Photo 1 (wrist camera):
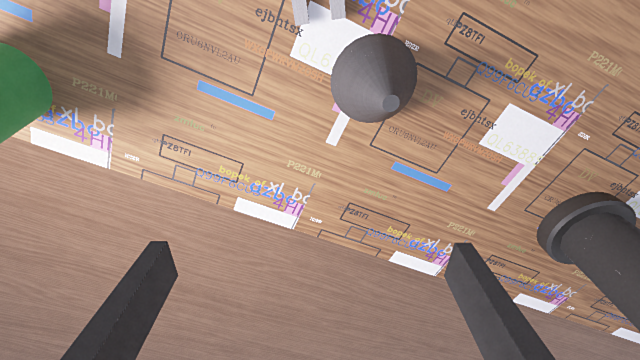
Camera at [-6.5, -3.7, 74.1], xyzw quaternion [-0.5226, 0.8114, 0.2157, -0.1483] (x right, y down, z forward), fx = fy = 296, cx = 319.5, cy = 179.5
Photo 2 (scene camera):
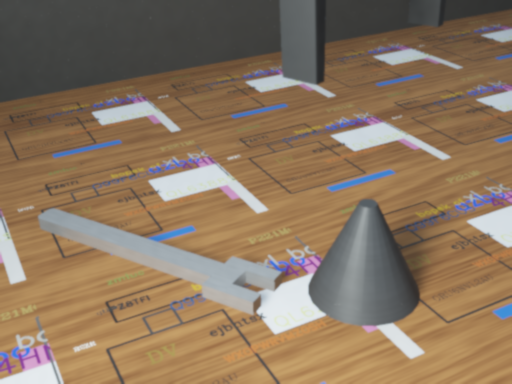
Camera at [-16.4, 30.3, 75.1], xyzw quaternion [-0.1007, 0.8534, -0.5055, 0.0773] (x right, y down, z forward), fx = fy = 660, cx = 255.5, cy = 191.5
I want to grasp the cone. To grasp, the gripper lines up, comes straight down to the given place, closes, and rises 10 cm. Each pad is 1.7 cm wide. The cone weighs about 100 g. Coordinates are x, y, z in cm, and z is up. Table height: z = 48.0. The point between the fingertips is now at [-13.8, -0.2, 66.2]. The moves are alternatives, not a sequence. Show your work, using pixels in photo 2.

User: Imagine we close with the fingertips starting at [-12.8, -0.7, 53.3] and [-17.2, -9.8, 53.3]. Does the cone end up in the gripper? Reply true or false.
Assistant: Open fingertips: [343, 268] and [426, 198]
Their height above the table: 5.3 cm
Way in: clear.
The fingers overlap it by 1.1 cm from their tips.
They meet a corner or a slope.
That's too steep for friction to hold.
Answer: false

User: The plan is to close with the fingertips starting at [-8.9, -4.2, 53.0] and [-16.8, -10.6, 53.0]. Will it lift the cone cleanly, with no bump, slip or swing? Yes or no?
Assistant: Open fingertips: [288, 232] and [420, 196]
Their height above the table: 5.0 cm
Way in: clear.
The fingers overlap it by 1.3 cm from their tips.
They meet a corner or a slope.
That's too steep for friction to hold.
Answer: No

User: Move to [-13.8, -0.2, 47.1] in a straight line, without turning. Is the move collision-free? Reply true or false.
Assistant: Path of the gripper's tip: [371, 48] to [354, 359]
Height above the table: 18.2 cm to -0.9 cm
After 14.0 cm, a finger hits the cone at [390, 246].
Answer: false

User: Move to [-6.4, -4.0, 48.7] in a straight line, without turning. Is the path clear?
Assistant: Path of the gripper's tip: [371, 48] to [251, 285]
Height above the table: 18.2 cm to 0.7 cm
Nothing is in the way.
Answer: Yes

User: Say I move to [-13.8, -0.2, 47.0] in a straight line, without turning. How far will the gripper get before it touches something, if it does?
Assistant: Path of the gripper's tip: [371, 48] to [354, 359]
Height above the table: 18.2 cm to -1.0 cm
After 14.1 cm, a finger hits the cone at [390, 247].
Answer: About 14.1 cm
